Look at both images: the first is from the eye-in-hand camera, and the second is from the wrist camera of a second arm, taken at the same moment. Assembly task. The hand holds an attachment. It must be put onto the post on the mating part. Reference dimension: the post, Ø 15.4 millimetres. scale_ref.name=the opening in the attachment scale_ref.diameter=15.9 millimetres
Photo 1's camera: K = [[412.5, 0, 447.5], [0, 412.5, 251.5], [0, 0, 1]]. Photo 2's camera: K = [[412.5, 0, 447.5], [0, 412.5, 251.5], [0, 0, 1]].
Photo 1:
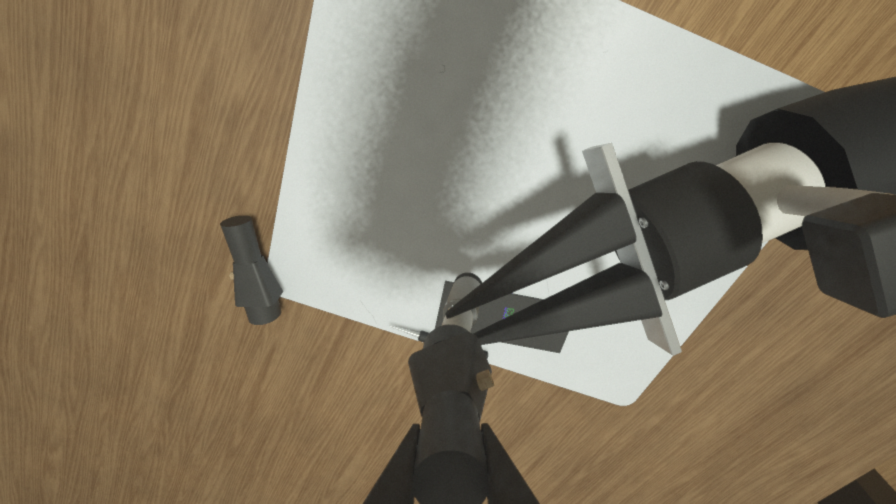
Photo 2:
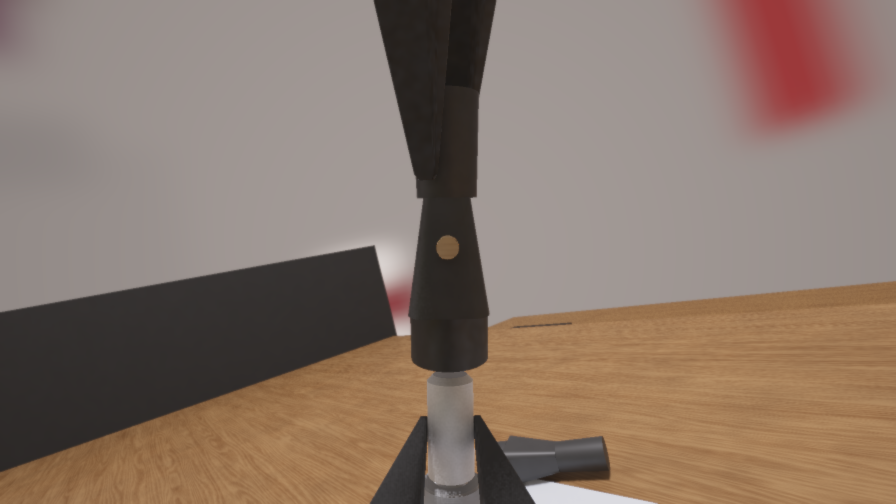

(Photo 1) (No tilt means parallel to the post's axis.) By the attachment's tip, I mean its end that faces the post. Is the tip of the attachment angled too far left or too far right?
Too far left
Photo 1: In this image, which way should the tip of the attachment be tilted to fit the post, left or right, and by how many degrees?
Right, 7.0 degrees
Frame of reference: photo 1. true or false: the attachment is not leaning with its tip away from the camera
false
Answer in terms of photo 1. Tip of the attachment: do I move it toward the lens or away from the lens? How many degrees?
Toward the lens, 5.3°
